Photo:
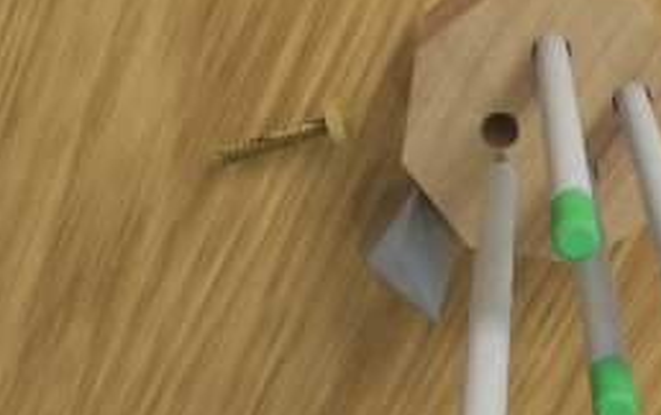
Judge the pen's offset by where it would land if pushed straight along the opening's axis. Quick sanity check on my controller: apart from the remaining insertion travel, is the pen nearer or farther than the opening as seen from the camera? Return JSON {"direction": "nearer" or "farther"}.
{"direction": "farther"}

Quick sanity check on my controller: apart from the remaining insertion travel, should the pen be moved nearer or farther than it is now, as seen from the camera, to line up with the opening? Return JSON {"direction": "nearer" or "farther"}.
{"direction": "nearer"}

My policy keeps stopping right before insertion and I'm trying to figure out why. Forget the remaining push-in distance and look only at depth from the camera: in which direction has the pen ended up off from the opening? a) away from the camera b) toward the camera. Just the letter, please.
a

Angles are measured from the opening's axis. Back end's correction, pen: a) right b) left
a
